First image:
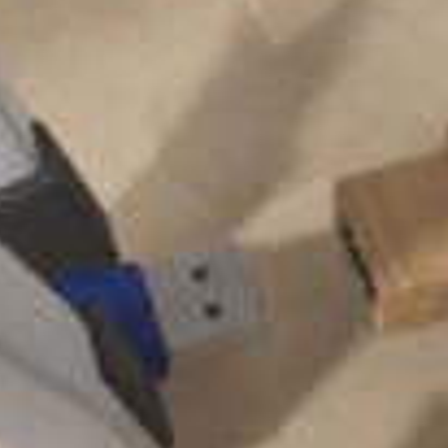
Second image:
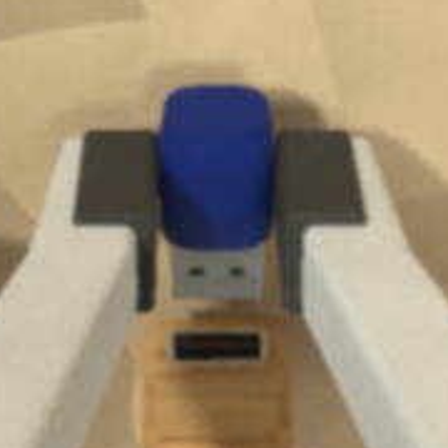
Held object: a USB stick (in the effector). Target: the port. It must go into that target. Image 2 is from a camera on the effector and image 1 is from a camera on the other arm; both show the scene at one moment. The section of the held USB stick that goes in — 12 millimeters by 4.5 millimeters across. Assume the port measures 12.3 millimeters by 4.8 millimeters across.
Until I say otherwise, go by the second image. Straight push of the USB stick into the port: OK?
Yes. It's lined up and straight, so guide it straight in.
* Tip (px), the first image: (254, 289)
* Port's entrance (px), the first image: (357, 259)
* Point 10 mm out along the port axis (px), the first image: (276, 282)
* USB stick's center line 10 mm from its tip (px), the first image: (170, 313)
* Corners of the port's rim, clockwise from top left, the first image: (340, 207), (376, 289), (374, 312), (339, 230)
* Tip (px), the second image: (216, 286)
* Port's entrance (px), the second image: (217, 346)
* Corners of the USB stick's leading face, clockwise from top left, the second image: (172, 273), (260, 272), (261, 299), (171, 300)
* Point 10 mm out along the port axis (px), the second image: (217, 299)
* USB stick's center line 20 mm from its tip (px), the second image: (216, 183)
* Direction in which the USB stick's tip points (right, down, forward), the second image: [0.01, 0.80, 0.60]
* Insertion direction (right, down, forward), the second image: [0.01, 0.80, 0.60]
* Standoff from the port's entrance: 13 mm
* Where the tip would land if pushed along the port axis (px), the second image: (216, 346)
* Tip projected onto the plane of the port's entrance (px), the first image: (357, 259)
